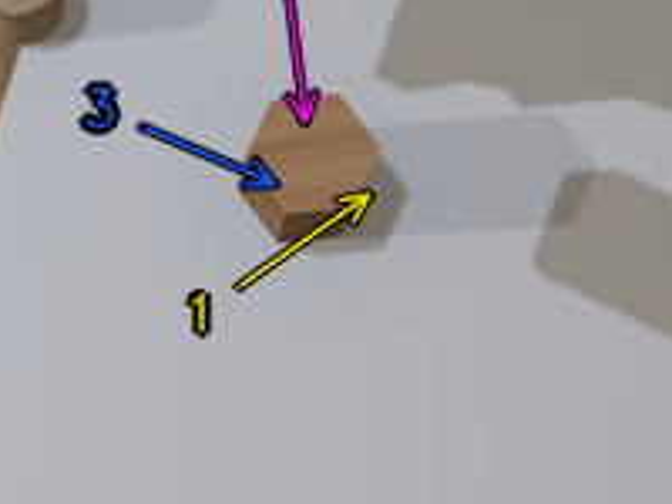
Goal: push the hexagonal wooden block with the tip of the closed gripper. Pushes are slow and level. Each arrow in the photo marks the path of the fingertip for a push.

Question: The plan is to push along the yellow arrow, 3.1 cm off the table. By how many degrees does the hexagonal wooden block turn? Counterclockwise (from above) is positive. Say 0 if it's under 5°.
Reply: 51
